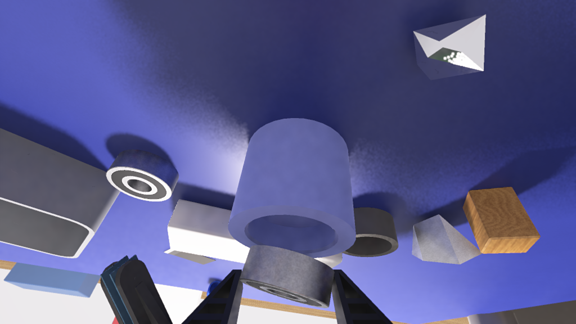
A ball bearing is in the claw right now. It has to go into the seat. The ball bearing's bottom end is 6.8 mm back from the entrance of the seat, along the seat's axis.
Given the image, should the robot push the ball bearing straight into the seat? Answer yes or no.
No. Tilt the ball bearing's rear end 10° right and 6° to the near side, pivoting on its leading end. Shift the ball bearing 0.7 mm left and 6.2 mm to the near side. Then push it straight in.
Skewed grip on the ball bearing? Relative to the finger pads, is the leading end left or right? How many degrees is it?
15° right
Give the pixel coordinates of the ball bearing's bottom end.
[291, 261]
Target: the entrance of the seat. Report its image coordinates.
[290, 236]
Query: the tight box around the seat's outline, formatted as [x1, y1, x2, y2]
[247, 216, 335, 252]
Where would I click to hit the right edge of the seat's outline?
[335, 240]
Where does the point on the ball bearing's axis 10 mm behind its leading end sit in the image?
[283, 290]
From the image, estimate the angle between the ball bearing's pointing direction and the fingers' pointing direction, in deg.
39
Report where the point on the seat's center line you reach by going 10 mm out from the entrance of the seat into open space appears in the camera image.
[288, 264]
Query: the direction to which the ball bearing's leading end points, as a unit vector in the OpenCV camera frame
[0.26, -0.80, 0.54]
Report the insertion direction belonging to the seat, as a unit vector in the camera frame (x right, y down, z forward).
[0.09, -0.76, 0.64]
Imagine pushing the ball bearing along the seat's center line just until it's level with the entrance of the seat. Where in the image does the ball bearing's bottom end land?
[292, 243]
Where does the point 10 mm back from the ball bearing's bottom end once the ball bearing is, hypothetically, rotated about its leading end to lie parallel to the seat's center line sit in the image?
[288, 290]
